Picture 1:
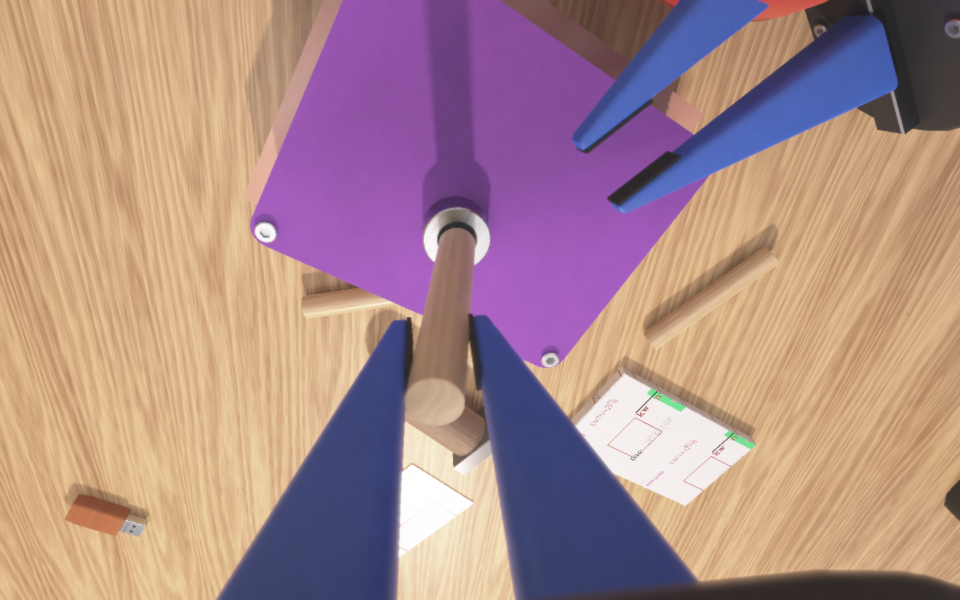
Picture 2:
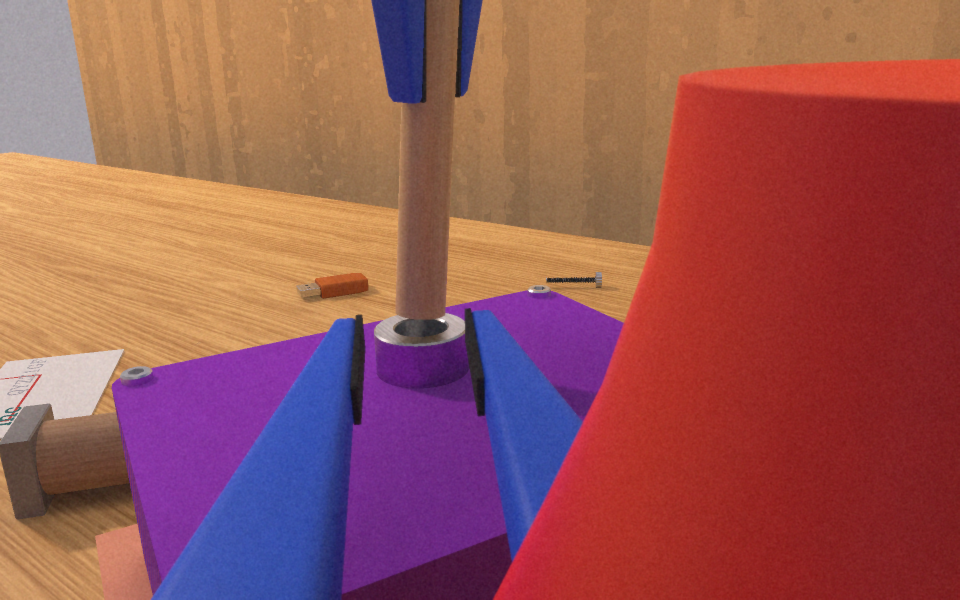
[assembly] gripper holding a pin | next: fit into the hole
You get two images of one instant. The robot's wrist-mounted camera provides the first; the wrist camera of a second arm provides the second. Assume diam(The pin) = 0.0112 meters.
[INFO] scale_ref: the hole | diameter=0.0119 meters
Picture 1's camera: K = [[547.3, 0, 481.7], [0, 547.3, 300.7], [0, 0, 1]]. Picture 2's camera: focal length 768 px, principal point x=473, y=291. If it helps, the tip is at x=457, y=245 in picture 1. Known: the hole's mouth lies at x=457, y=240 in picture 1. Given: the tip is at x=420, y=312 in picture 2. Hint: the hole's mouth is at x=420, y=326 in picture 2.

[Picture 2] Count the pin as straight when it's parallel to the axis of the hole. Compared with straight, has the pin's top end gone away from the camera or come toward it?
Away
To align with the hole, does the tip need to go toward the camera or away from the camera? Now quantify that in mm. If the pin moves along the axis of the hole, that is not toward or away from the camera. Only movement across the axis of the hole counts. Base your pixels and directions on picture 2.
0.3 mm toward
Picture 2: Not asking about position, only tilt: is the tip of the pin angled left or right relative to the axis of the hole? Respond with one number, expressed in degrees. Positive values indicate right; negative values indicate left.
-5
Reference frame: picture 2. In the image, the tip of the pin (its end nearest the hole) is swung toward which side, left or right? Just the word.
left
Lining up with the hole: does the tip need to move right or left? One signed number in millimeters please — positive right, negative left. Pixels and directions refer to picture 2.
0.0
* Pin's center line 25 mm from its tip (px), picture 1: x=451, y=282
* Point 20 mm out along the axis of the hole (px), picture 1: x=461, y=270
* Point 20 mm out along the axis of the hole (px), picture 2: x=416, y=240
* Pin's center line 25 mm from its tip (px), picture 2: x=424, y=201
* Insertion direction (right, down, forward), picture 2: [0.03, 0.95, 0.31]
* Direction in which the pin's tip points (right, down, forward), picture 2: [-0.05, 0.97, 0.23]
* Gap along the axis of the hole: 3.2 mm
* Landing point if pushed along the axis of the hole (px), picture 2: x=421, y=326
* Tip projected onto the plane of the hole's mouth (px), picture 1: x=456, y=240
